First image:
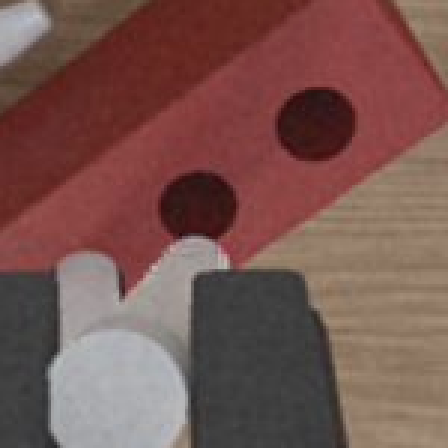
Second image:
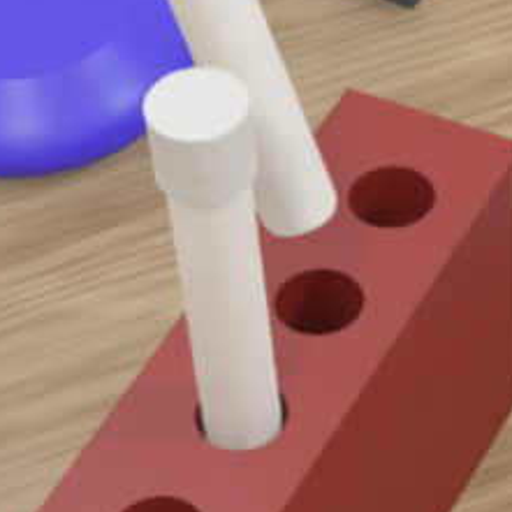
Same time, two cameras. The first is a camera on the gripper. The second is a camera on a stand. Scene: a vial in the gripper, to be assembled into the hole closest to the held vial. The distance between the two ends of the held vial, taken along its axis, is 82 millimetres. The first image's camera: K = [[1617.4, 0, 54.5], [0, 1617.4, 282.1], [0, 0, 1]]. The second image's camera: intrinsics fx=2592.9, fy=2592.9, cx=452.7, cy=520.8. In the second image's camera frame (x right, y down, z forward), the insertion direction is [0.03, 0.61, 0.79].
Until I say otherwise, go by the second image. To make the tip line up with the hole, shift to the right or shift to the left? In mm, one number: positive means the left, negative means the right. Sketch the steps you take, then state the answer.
Tip at (302, 216), hole at (319, 301)
Gap along the axis ≈ 15.4 mm
Pushed straight in, it lands at (312, 313)
Its miss has a component of 7.7 px to the left
Scale that way ≈ 8.93 px/mm
Offset = 7.7 / 8.93 = 0.9 mm
Final answer: -0.9

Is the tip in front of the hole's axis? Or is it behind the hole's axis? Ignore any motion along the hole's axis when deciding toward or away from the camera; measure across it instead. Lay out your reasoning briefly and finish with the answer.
The second image: tip at (302, 216), hole at (319, 301)
The first image: tip at (195, 271), hole at (198, 207)
Let g be the gap along the axis, d the offset away from the second image's camera, and s the offset to the right in the second image
s ≈ -0.9 mm
In the second image it looks 9.3 mm out along the axis: 0.68 g + 0.73 d = 9.3
In the first image it looks 7.4 mm out along the axis: 0.42 g - 0.78 d + 0.46 s = 7.4
Solving: g = 15.5 mm, d = -1.7 mm
Final answer: in front

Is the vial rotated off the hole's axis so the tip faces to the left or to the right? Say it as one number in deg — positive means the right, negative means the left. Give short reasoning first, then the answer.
Tip at (302, 216)
20 mm back along its center line: (235, 55)
If it were straight, that would be at (287, 76)
The difference has a component of 49.5 px to the left
At about 9.82 px/mm, that's 49.5 / 9.82 = 5.0 mm
Its tail end leans asin(5.0 / 20) = 14° that way, so its tip points to the right
Final answer: 14

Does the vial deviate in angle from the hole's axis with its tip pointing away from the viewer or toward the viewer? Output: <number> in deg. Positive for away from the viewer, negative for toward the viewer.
-17
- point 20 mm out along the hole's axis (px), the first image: (210, 279)
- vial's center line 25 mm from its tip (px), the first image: (178, 298)
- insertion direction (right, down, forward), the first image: [0.01, -0.46, 0.89]
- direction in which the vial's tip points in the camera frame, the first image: [0.15, -0.12, 0.98]
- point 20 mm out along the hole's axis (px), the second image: (305, 173)
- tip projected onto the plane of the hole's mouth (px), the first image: (187, 217)
